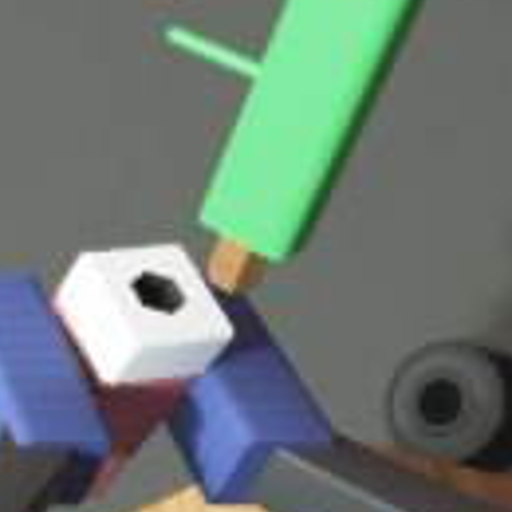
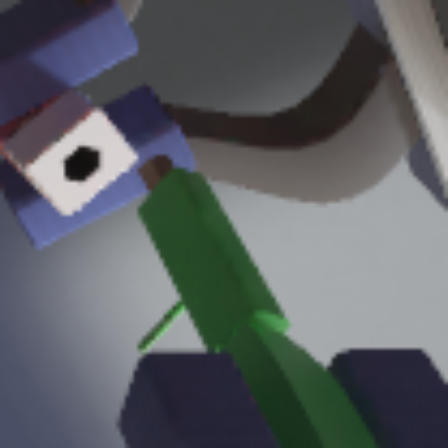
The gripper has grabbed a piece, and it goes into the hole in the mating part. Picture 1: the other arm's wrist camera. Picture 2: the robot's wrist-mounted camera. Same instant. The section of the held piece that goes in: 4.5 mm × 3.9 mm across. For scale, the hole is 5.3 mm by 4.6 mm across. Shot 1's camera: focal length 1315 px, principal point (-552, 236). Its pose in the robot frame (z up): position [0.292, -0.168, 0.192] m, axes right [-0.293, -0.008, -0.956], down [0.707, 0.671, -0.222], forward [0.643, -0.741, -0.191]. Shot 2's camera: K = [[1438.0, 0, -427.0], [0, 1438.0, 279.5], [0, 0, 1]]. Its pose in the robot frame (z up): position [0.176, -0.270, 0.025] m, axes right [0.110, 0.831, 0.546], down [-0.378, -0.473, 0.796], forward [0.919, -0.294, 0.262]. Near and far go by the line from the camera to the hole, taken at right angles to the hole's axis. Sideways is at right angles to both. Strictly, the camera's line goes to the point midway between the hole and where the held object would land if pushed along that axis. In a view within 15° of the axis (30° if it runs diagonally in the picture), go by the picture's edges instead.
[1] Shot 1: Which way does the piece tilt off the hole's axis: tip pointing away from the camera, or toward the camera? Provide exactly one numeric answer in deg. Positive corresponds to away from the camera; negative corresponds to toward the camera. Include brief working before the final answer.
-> If it were straight, the piece would be seen about 48° from end-on
It's seen about 56° from end-on
Its rear end leans 56 - 48 = 8° away from the camera, so its tip points toward the camera
So: -8

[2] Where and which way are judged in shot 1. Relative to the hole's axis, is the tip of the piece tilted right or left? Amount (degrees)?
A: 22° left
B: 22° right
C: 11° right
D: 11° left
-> C

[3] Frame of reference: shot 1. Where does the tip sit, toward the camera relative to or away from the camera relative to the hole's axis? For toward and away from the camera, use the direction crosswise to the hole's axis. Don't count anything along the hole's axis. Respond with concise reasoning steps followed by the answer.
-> Shot 1: tip at (231, 279), hole at (158, 292)
Shot 2: tip at (156, 168), hole at (82, 164)
Let g be the gap along the axis, d the offset away from shot 1's camera, and s the offset to the right in shot 1
s ≈ 4.3 mm
In shot 1 it looks 4.3 mm out along the axis: 0.72 g + 0.69 d - 0.01 s = 4.3
In shot 2 it looks 6.5 mm out along the axis: 0.62 g - 0.66 d - 0.42 s = 6.5
Solving: g = 9.5 mm, d = -3.6 mm
So: Toward
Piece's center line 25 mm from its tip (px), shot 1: (337, 40)
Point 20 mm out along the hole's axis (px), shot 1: (257, 157)
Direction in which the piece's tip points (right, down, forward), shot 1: [0.02, 0.79, 0.61]
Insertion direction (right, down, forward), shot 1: [-0.02, 0.63, 0.77]
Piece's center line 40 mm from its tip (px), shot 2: (280, 398)
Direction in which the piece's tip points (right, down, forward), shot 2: [0.00, -0.64, 0.77]
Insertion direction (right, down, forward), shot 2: [-0.16, -0.50, 0.85]
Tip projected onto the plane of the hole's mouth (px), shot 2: (118, 135)
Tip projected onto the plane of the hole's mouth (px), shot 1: (184, 338)

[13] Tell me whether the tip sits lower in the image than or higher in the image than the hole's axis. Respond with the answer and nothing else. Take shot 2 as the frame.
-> Higher
